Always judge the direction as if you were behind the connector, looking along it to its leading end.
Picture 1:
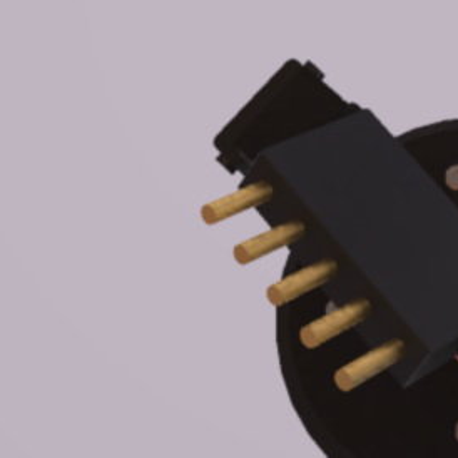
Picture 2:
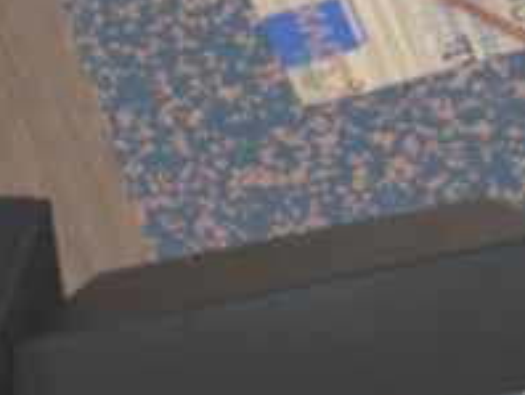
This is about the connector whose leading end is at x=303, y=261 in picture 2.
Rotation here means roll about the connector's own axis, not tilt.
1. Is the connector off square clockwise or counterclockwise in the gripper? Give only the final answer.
counterclockwise
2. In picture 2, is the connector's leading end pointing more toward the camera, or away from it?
away
